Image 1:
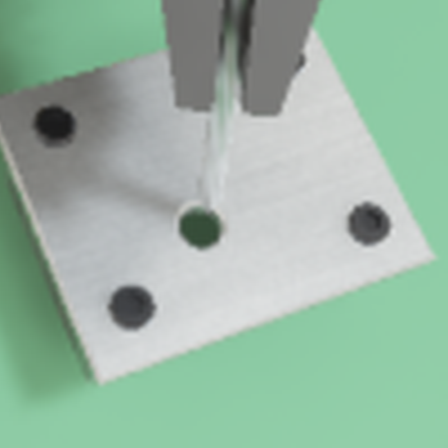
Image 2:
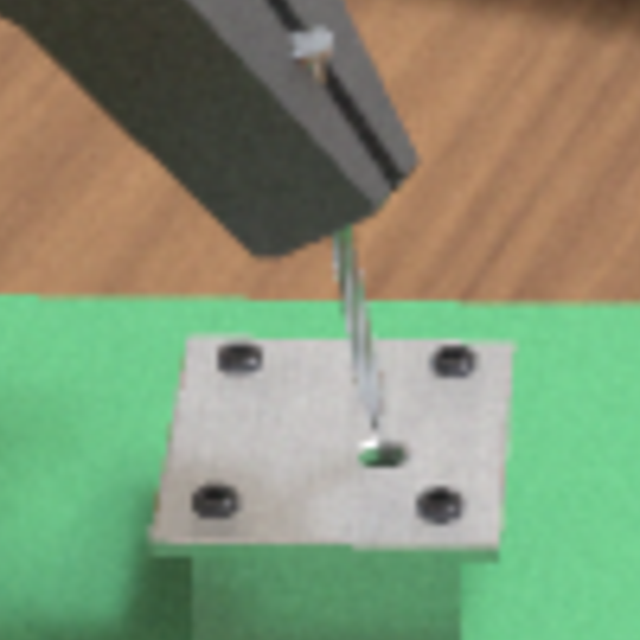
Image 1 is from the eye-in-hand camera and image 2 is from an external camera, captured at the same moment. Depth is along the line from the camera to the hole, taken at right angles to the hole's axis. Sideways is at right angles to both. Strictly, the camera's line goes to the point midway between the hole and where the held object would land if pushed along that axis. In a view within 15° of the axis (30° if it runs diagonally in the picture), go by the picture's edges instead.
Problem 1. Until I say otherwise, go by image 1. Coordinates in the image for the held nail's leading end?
x=207, y=212
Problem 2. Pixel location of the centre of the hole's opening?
x=201, y=225
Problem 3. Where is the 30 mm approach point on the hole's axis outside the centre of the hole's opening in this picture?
x=281, y=72
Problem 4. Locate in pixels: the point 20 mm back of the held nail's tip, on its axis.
x=223, y=96
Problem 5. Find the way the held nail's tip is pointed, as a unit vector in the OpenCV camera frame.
[-0.05, 0.51, 0.86]
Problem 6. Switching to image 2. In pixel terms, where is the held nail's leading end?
x=378, y=433
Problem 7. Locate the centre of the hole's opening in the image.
x=383, y=453
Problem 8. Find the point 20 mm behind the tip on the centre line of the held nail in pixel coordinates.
x=344, y=250
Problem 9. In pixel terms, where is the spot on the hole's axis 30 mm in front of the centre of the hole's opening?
x=378, y=158
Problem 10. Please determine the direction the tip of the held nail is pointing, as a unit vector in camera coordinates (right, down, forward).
[0.15, 0.89, 0.42]
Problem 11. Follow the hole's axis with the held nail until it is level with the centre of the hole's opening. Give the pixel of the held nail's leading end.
x=378, y=451
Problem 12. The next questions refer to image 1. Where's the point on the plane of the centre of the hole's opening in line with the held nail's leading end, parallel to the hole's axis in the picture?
x=203, y=220
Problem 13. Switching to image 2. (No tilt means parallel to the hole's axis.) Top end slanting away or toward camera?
toward
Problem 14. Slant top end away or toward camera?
away
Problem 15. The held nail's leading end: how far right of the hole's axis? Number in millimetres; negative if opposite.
-0.4
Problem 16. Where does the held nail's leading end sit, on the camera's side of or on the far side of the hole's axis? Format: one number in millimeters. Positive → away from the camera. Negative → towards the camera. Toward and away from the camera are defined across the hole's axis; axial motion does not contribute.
0.5
